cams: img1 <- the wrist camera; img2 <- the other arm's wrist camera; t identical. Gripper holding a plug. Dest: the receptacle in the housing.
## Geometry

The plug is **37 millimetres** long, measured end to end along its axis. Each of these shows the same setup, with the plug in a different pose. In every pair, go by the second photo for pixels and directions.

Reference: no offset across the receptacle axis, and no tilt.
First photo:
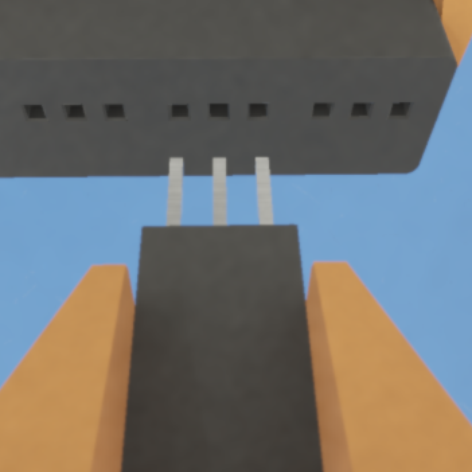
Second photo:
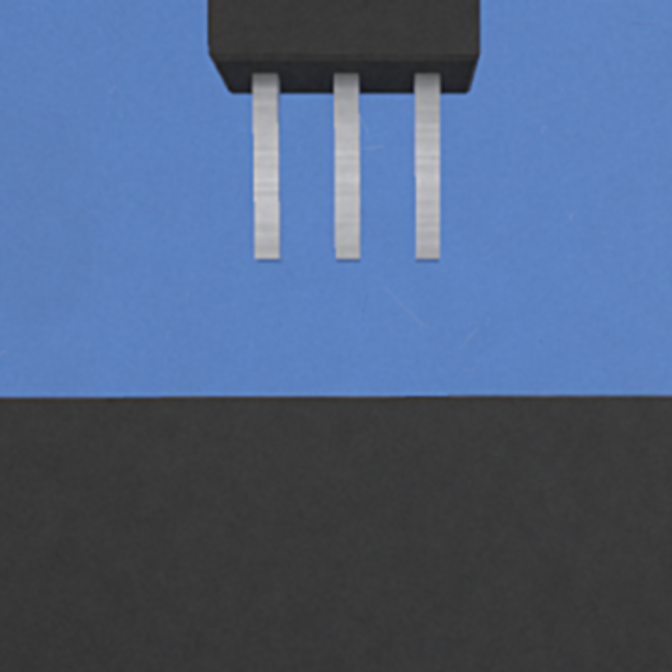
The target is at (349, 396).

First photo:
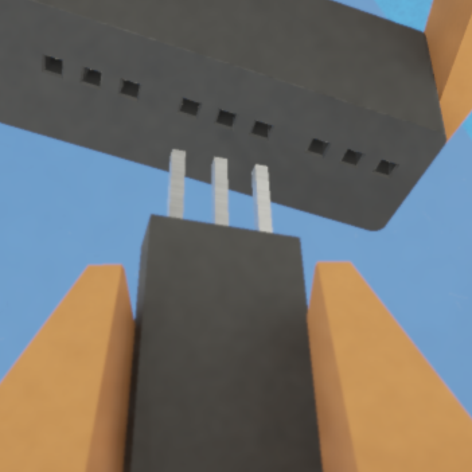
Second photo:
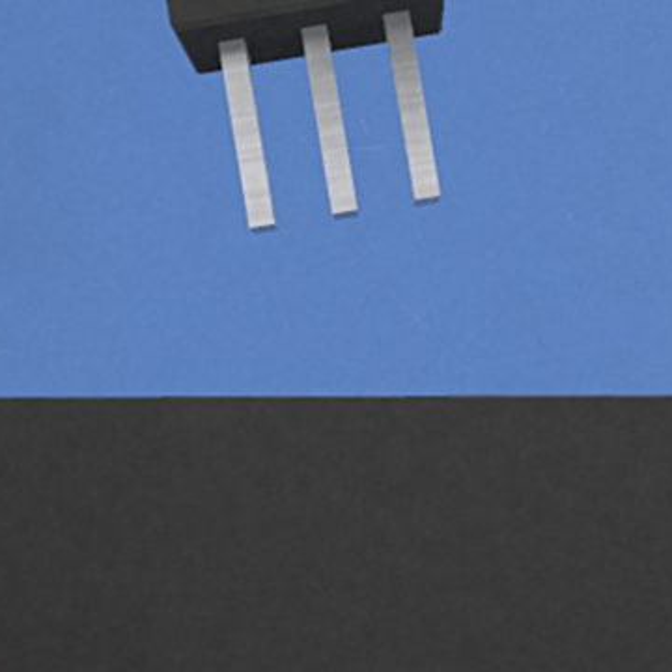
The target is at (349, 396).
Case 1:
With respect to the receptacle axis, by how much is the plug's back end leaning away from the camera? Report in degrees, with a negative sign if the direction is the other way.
4.7
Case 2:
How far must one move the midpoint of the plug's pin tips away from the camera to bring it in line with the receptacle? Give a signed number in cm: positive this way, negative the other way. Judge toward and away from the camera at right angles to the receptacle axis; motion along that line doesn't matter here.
0.2
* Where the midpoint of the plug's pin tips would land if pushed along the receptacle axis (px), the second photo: (346, 396)

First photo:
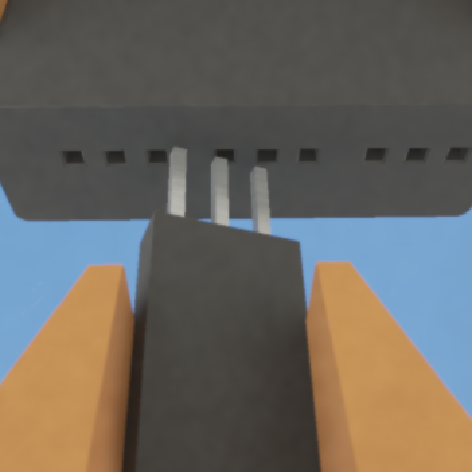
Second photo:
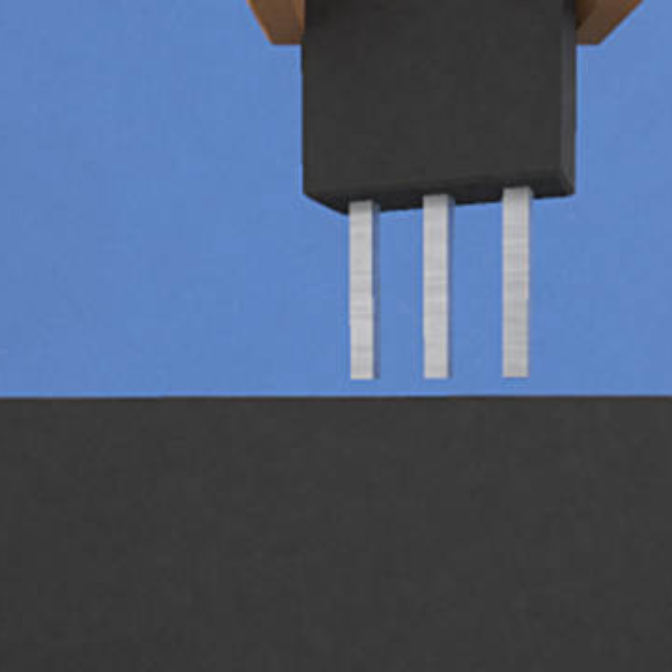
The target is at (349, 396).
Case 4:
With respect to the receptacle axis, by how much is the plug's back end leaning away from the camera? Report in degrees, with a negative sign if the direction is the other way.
0.0
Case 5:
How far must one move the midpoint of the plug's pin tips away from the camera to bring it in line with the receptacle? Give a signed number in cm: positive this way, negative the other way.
0.0
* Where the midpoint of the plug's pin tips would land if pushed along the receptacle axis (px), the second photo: (439, 396)

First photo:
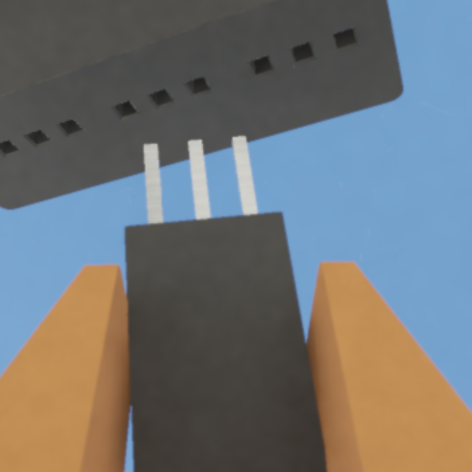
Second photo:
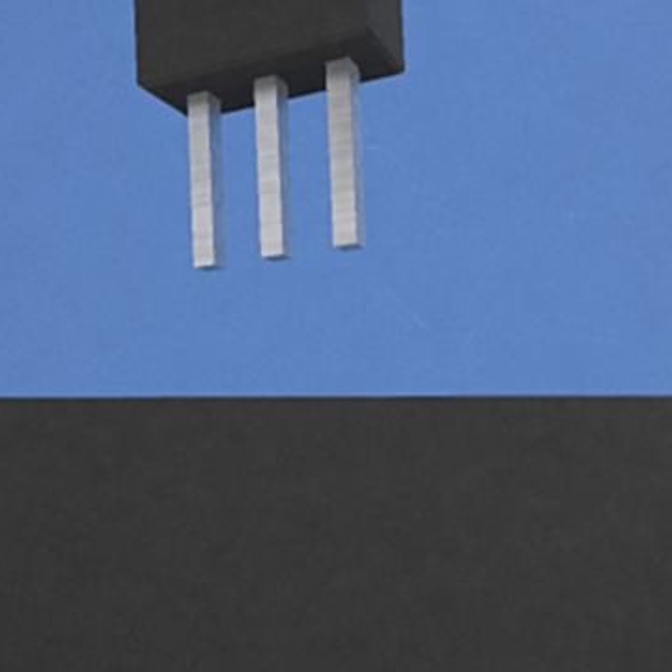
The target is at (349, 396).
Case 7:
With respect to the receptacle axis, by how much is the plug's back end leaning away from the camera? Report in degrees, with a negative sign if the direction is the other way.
5.1
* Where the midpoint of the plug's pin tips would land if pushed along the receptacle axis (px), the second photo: (279, 396)

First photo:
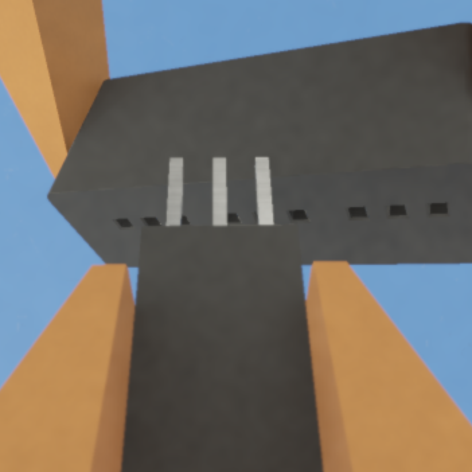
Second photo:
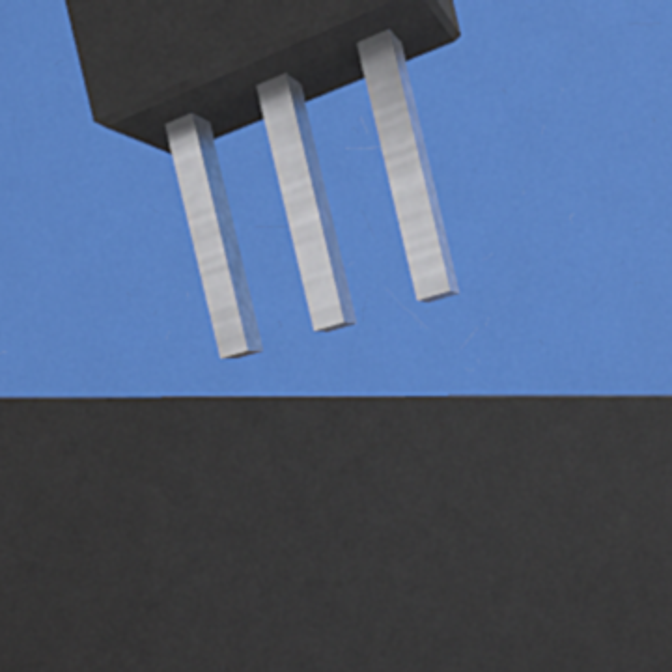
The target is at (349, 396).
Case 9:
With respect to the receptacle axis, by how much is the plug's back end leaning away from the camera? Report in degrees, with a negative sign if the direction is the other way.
3.9
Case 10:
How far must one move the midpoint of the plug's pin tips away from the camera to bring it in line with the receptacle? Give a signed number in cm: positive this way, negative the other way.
1.5
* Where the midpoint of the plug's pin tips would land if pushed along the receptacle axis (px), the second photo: (336, 398)

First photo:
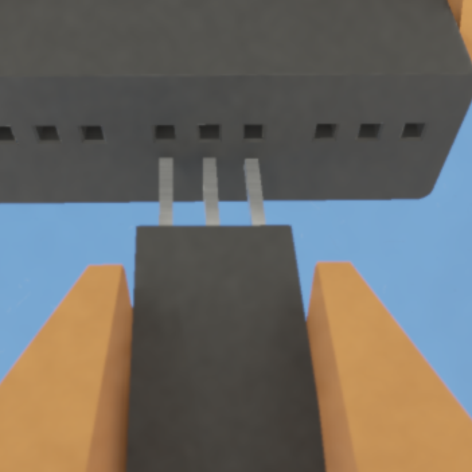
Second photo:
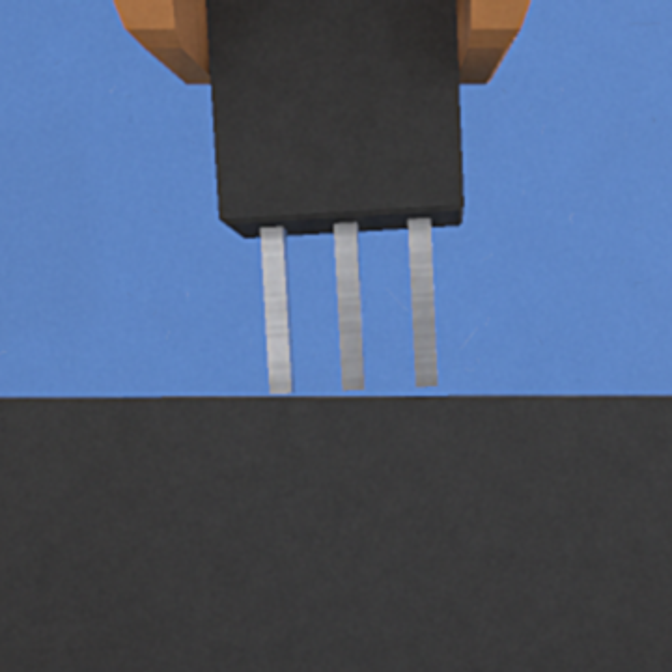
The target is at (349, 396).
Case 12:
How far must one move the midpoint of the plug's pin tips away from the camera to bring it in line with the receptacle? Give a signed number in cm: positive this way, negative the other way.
-0.4
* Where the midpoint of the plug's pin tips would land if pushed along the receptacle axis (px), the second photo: (354, 396)
